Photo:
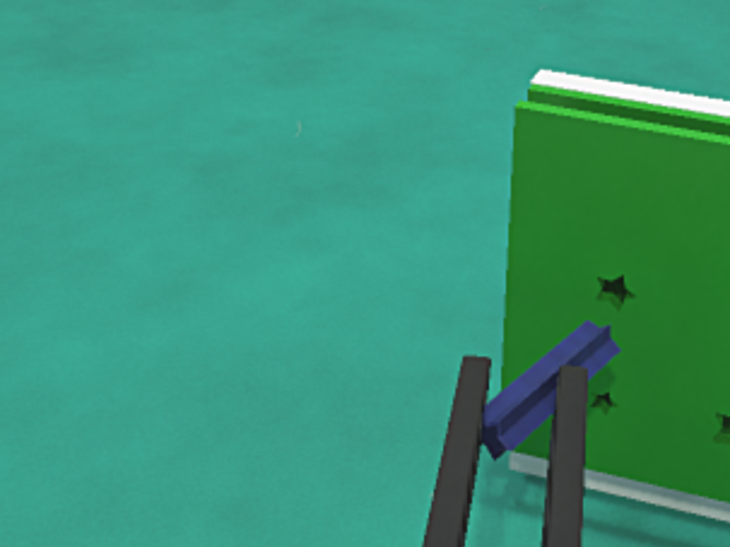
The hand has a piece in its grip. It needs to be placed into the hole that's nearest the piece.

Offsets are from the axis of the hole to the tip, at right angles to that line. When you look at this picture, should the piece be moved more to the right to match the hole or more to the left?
left
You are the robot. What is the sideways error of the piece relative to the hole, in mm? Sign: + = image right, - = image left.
+1 mm
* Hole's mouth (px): (614, 292)
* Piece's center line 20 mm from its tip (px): (536, 396)
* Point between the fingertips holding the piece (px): (521, 396)
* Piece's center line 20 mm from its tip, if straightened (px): (574, 413)
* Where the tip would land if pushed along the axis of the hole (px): (619, 293)
